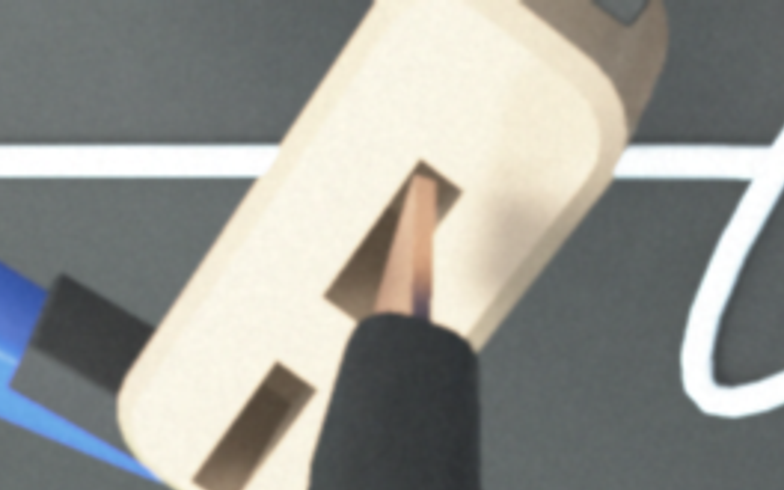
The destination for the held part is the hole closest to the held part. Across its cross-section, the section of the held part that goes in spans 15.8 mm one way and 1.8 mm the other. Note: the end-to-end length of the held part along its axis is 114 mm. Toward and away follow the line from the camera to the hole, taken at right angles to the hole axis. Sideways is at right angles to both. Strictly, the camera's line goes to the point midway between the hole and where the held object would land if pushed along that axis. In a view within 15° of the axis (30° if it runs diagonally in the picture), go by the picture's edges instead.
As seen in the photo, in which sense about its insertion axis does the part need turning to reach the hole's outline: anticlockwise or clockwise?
clockwise
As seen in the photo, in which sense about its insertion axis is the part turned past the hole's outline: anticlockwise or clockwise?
anticlockwise
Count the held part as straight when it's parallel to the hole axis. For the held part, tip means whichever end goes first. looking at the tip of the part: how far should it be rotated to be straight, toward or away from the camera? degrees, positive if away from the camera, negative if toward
-10°
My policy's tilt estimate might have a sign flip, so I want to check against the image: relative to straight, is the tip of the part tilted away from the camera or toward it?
The tip is tilted away from the camera.
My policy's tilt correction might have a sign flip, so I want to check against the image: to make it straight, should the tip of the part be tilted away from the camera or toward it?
The tip should be tilted toward the camera.
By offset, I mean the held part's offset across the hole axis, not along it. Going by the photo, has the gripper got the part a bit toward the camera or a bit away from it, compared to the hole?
A bit toward the camera, 9 mm.
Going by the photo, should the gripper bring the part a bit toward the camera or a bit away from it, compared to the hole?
A bit away from the camera, 9 mm.
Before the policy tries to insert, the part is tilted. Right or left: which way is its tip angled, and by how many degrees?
Left, 9 degrees
